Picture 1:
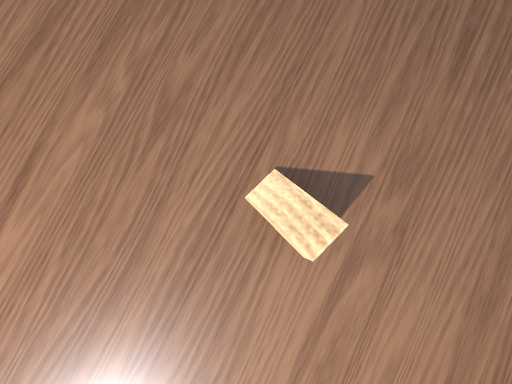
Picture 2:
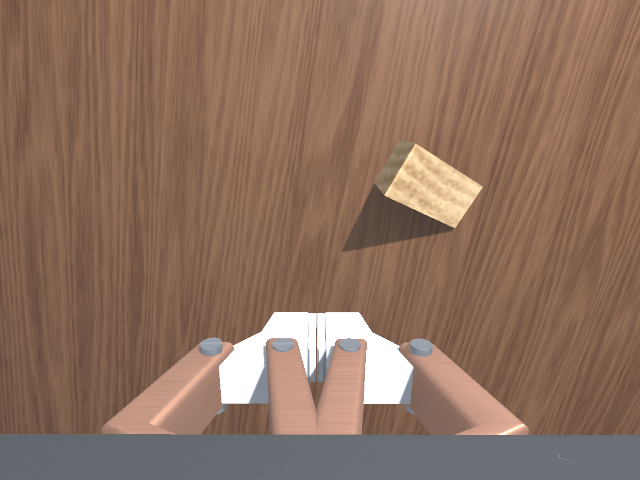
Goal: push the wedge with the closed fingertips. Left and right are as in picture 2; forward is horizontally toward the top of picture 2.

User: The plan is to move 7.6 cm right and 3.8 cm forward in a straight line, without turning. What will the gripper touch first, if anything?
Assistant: Nothing
